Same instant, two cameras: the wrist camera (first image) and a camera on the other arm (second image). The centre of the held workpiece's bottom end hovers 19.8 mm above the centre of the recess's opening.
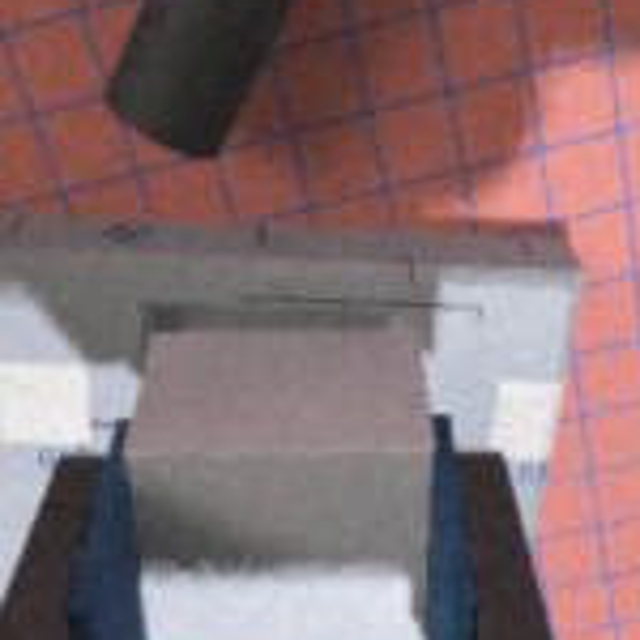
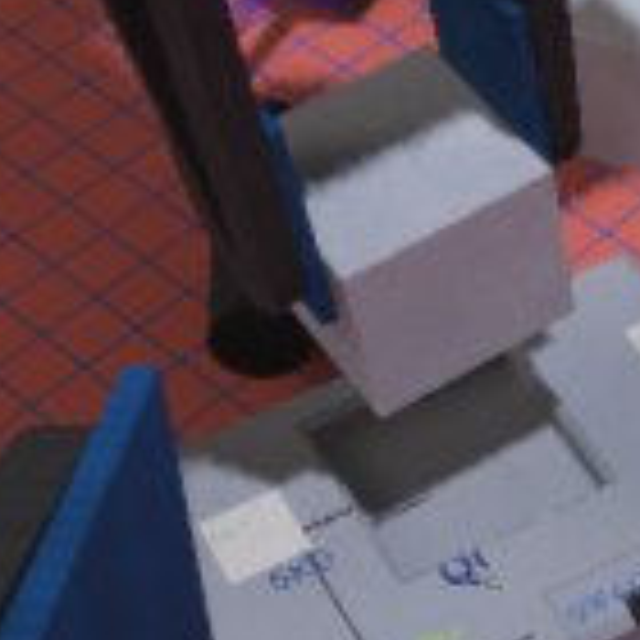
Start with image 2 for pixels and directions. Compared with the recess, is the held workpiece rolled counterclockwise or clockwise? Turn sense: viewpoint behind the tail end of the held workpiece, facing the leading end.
Counterclockwise

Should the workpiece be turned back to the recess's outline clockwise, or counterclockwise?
clockwise

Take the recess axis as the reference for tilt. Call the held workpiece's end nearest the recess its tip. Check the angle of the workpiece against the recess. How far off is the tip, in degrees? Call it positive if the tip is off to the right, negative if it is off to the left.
+2°

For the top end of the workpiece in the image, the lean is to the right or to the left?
left

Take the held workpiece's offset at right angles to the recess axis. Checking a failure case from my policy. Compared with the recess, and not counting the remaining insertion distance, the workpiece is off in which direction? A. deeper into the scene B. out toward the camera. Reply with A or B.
A

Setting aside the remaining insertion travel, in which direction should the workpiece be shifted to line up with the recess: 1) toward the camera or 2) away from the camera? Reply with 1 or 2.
1

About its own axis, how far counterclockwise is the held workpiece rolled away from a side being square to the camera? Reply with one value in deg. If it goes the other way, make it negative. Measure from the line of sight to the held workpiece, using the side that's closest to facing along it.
20
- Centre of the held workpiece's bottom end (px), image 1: [290, 443]
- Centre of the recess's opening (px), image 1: [267, 420]
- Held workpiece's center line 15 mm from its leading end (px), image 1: [287, 518]
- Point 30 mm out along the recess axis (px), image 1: [266, 557]
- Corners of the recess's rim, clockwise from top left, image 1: [150, 310], [390, 320], [371, 517], [154, 511]
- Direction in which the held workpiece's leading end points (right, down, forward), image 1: [0.00, -0.58, 0.82]
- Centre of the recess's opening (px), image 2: [455, 451]
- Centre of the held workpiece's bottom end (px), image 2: [422, 299]
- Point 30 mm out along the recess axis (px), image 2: [424, 291]
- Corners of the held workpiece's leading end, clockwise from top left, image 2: [272, 285], [459, 187], [576, 313], [382, 420]
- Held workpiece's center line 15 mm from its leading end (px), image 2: [401, 214]
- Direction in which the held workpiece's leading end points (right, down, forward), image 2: [0.05, 0.58, 0.81]
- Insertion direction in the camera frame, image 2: [0.02, 0.59, 0.80]
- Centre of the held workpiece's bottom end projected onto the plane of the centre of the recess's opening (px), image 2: [443, 402]
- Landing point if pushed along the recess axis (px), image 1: [288, 361]

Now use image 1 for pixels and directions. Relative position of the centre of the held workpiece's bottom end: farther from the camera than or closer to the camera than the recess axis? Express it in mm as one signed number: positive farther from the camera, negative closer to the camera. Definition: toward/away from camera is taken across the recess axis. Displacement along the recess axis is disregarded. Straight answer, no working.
-8.4
